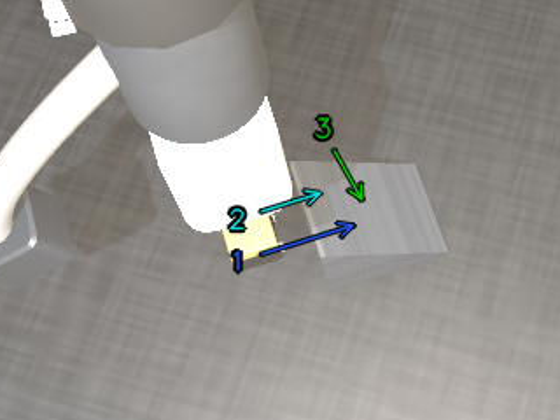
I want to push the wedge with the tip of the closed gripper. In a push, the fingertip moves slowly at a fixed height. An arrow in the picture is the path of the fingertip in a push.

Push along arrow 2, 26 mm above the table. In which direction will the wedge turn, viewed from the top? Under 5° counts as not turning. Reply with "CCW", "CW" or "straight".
CW
